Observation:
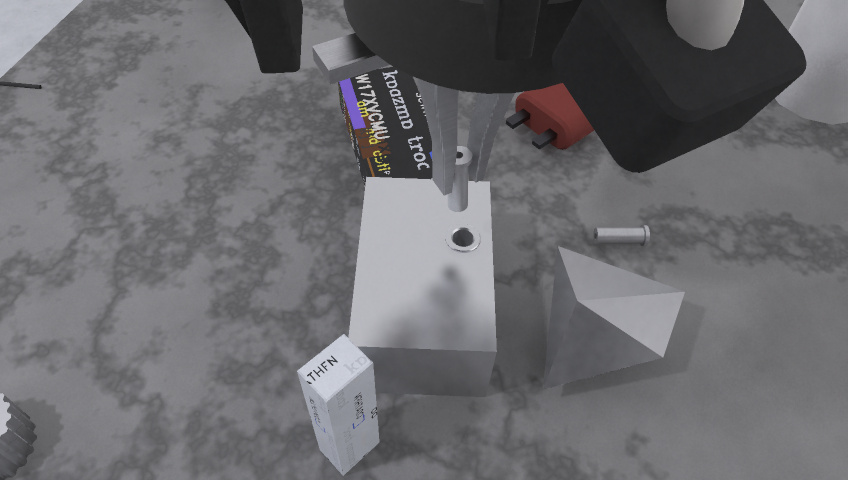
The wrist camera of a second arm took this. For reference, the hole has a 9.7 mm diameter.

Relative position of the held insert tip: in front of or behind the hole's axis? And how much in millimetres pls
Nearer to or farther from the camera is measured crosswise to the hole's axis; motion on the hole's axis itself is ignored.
In front, 2 mm

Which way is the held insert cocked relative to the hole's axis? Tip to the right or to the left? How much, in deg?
Right, 4°

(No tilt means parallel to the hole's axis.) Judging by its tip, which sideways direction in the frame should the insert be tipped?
Left

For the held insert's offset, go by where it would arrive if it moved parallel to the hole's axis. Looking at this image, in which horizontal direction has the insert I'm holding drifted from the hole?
To the left.

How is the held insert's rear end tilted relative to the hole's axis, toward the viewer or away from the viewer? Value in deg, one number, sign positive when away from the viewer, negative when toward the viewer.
5

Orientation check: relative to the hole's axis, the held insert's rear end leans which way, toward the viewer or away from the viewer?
Away
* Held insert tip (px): (457, 204)
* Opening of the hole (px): (463, 237)
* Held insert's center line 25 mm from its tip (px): (457, 159)
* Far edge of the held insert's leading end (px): (458, 198)
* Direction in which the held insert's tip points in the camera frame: [0.04, 0.68, 0.73]
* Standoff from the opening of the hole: 25 mm
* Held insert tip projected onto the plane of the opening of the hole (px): (454, 239)
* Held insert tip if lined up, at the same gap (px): (467, 202)
